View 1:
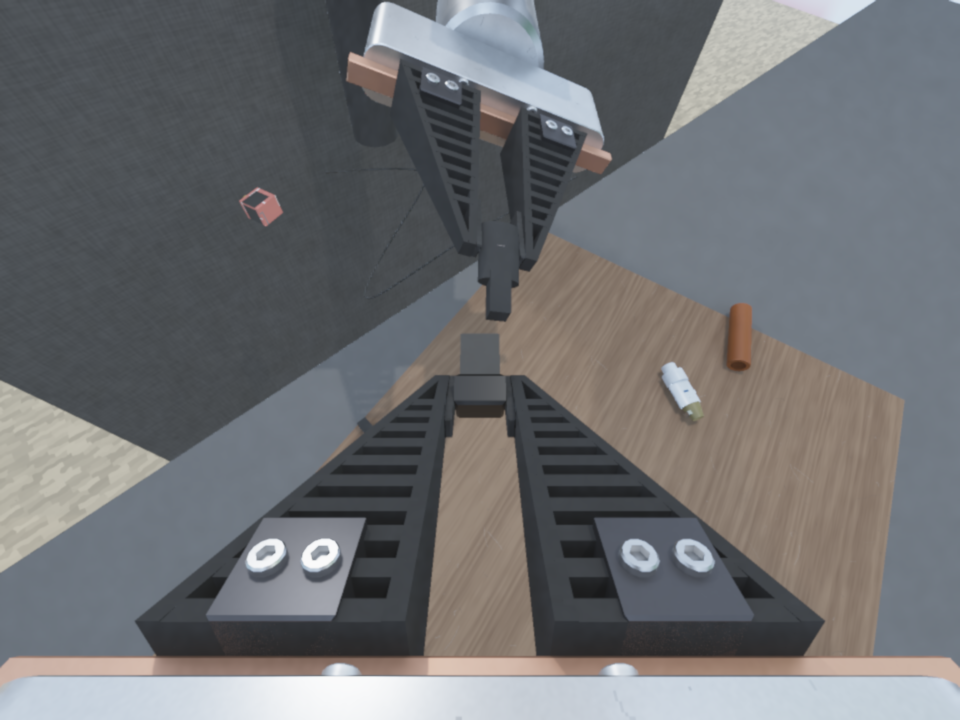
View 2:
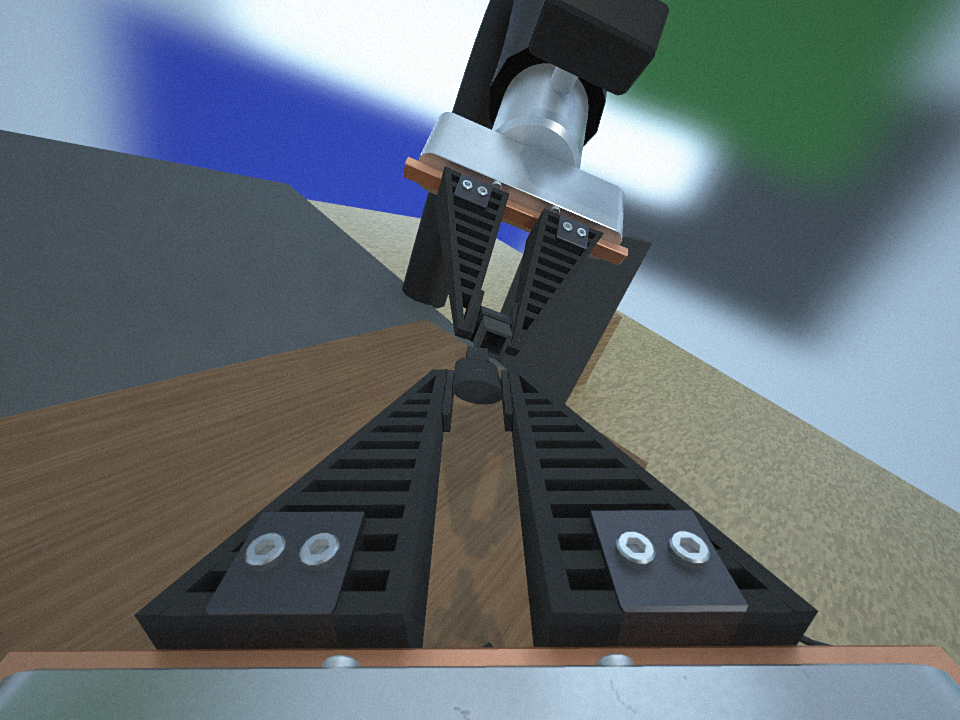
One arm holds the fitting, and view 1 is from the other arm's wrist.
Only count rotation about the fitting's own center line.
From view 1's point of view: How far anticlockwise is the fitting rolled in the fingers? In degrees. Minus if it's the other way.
+10
